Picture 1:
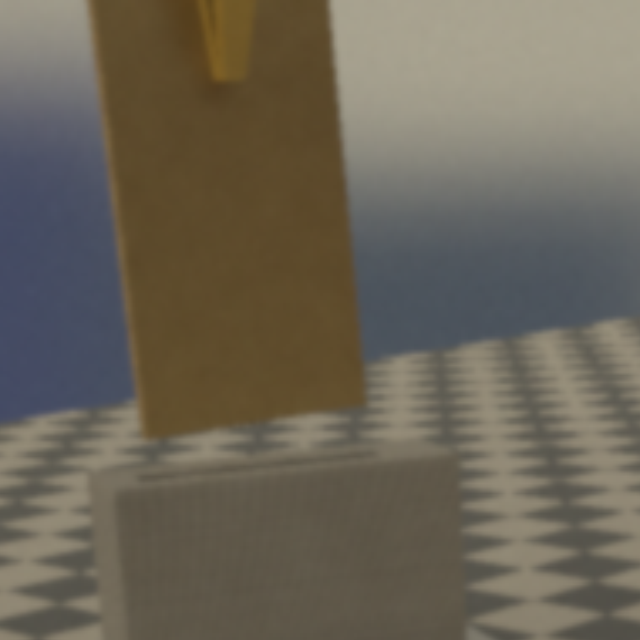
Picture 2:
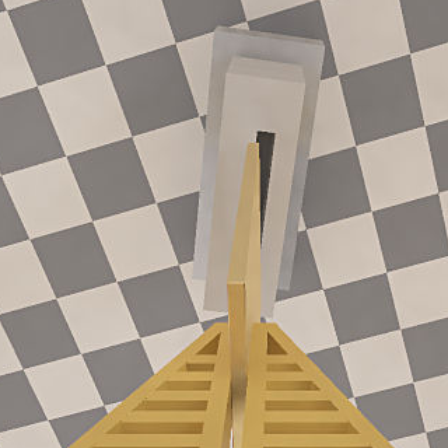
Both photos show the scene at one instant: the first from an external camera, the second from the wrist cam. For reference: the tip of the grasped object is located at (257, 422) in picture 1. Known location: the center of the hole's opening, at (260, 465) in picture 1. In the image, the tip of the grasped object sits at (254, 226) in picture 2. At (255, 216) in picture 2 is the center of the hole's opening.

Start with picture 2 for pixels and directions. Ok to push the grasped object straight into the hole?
Not yet. Tilt the grasped object's tail end 2° nearer to the camera, pivoting on its tip. Roll it 8° clockwise, as seen from its tail end. Then guide it straight in.
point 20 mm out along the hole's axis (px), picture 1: (252, 357)
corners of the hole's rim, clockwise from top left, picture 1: (134, 476), (373, 451), (382, 455), (140, 481)
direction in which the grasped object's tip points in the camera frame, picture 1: [0.06, 0.95, 0.31]
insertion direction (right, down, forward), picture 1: [0.02, 0.96, 0.30]
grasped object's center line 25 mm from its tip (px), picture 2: (251, 262)
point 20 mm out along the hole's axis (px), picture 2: (254, 240)
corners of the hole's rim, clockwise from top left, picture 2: (257, 130), (275, 133), (254, 295), (238, 293)
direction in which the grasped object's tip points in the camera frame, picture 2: [0.00, -0.47, 0.88]
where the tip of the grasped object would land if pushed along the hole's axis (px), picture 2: (255, 216)
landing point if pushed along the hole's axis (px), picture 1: (260, 465)

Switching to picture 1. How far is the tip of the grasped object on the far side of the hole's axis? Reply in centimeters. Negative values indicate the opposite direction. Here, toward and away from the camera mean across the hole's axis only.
0.01
